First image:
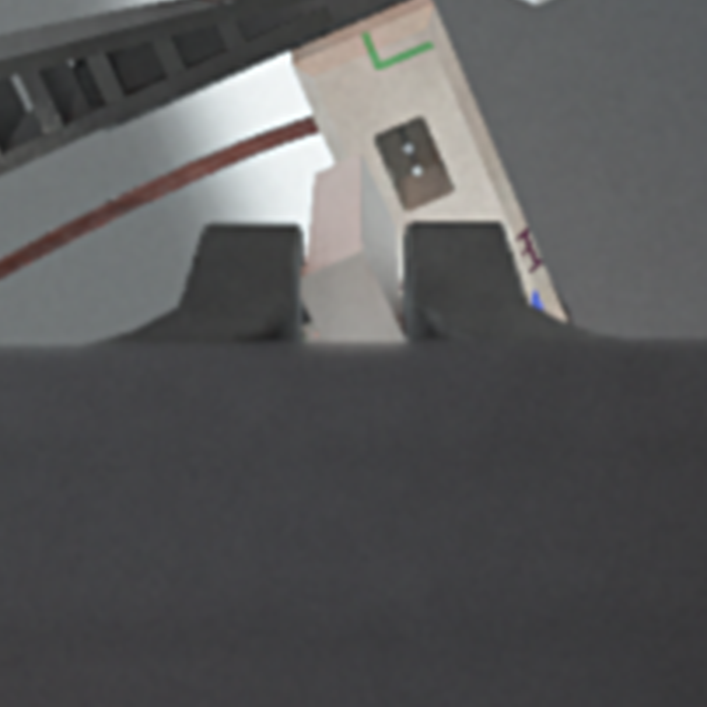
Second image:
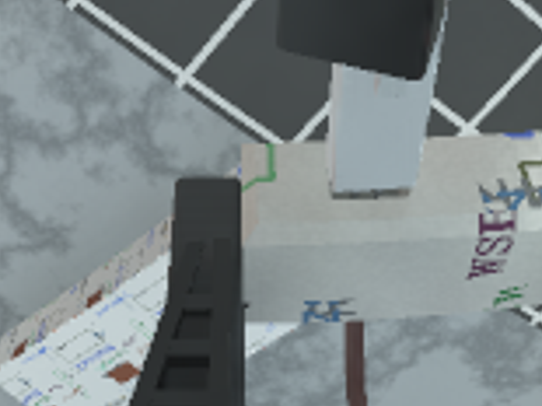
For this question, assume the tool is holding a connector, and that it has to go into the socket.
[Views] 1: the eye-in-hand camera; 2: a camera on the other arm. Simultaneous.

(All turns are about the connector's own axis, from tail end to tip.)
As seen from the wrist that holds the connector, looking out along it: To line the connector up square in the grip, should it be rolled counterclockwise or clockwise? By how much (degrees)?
Clockwise, 24.1 degrees
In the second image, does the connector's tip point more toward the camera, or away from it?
Away
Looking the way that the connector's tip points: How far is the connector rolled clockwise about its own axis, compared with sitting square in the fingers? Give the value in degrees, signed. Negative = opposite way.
-24.1
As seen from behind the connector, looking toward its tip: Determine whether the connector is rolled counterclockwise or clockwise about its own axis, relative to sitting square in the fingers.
Counterclockwise
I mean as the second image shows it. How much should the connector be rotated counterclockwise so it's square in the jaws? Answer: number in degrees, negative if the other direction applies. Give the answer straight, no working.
-24.1
